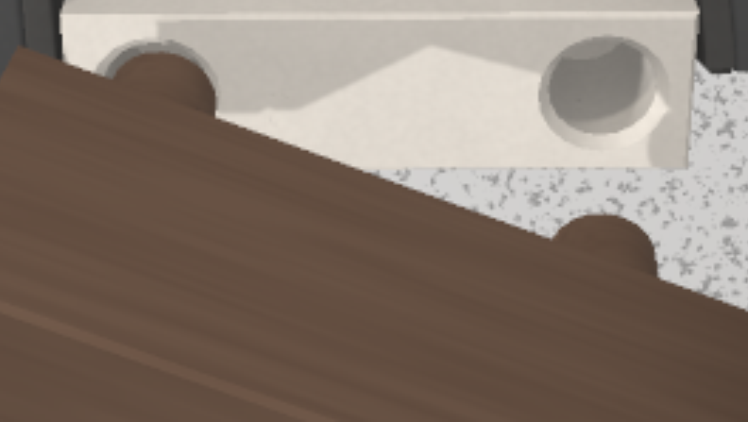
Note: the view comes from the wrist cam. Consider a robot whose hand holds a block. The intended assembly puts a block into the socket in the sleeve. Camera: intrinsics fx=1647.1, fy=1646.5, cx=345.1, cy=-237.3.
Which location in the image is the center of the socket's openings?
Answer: (379, 95)

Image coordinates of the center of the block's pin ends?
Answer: (383, 175)

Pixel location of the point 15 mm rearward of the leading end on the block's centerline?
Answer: (370, 297)

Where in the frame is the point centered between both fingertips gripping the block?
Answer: (357, 309)

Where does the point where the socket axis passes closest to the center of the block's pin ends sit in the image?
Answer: (380, 140)

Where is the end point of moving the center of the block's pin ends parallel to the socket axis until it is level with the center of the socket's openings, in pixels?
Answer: (382, 129)

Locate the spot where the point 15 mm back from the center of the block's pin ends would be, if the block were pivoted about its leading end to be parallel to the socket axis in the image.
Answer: (387, 299)

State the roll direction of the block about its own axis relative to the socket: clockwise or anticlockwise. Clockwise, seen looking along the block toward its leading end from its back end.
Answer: clockwise

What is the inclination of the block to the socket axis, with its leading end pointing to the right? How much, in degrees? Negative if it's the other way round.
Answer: 4

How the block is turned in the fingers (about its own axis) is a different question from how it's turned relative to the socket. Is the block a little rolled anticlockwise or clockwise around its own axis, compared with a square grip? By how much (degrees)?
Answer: 21 deg clockwise

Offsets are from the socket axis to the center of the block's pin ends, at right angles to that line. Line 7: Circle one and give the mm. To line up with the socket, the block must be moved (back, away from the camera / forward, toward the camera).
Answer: Forward, toward the camera, 3.3 mm

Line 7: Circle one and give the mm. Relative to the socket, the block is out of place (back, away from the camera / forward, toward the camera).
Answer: Back, away from the camera, 3.3 mm

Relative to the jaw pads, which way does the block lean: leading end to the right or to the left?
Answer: right
